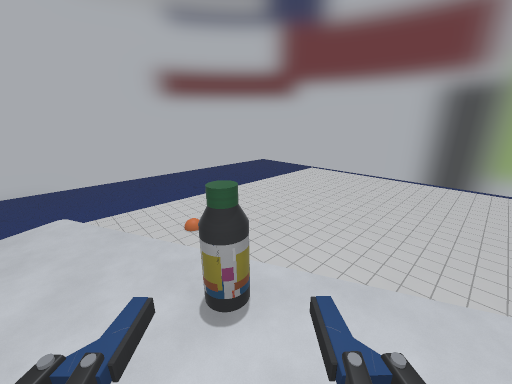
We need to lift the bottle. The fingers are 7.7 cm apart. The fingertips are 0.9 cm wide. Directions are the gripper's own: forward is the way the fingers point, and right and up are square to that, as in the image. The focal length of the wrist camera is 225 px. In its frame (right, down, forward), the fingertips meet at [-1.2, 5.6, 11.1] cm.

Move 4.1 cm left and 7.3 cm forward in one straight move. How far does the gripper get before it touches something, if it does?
All the way

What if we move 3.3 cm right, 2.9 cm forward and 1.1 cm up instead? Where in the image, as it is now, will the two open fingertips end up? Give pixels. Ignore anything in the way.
[226, 252] and [354, 251]

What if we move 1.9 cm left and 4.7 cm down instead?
[132, 372] and [270, 371]

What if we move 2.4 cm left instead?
[106, 304] and [261, 304]

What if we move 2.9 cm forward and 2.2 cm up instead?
[170, 235] and [300, 234]

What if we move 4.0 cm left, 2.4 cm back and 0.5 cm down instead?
[31, 360] and [222, 359]

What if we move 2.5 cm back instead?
[126, 354] and [324, 353]

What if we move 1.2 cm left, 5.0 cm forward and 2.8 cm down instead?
[173, 282] and [276, 282]

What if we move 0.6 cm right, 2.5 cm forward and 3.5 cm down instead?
[188, 317] and [306, 316]
